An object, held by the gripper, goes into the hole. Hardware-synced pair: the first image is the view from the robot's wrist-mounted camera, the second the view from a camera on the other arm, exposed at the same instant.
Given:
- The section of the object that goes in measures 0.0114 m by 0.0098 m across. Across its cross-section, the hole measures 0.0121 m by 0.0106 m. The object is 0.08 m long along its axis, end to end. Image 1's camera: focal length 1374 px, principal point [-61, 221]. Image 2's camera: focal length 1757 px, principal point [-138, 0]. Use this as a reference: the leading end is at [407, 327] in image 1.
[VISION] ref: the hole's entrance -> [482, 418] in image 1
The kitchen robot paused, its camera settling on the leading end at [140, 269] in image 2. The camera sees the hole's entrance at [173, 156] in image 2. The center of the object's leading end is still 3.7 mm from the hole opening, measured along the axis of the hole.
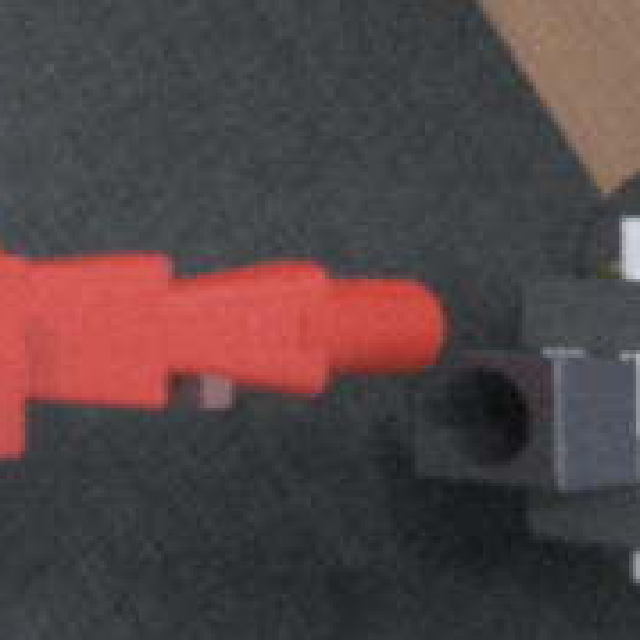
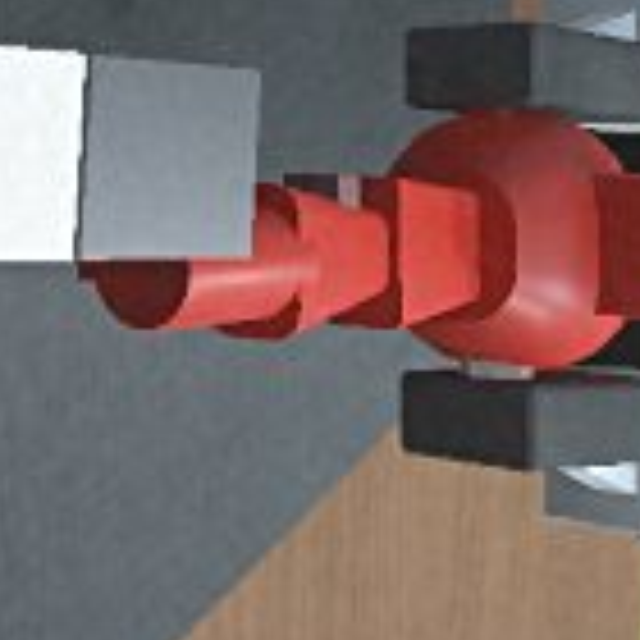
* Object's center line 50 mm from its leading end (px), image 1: [7, 331]
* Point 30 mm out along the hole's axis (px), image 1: [300, 427]
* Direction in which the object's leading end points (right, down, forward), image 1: [0.87, 0.03, 0.48]
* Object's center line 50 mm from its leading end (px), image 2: [434, 245]
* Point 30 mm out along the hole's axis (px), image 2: [416, 167]
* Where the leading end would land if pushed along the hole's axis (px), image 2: [107, 270]
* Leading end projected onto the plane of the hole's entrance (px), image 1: [427, 327]
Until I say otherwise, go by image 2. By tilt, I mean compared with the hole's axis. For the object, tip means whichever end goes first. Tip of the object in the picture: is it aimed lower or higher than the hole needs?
lower
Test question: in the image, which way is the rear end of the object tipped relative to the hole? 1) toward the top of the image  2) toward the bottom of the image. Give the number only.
1
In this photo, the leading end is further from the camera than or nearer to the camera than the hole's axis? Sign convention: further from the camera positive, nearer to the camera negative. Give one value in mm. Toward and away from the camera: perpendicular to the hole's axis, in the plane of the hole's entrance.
7.0
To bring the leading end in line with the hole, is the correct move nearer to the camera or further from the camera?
Nearer
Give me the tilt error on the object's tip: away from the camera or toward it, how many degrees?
Toward the camera, 9°
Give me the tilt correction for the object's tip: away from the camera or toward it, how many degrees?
Away from the camera, 9°
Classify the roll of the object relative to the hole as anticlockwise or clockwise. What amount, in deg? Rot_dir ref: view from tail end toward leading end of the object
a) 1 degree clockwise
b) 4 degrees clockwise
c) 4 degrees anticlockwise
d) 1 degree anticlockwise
b
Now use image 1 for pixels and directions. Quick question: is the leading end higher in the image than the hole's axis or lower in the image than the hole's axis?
Higher
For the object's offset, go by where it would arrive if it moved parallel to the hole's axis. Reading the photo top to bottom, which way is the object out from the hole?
Toward the top
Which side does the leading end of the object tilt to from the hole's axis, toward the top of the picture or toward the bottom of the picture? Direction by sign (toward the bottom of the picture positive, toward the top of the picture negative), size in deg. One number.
-1
